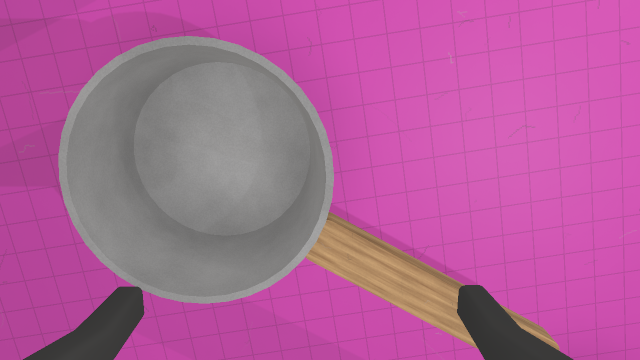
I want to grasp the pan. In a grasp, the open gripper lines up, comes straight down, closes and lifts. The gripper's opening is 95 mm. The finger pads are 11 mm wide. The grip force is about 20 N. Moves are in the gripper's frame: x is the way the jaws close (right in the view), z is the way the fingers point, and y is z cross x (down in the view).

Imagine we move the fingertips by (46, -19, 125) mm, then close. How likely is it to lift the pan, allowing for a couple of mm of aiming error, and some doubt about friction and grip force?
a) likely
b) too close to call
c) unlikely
a
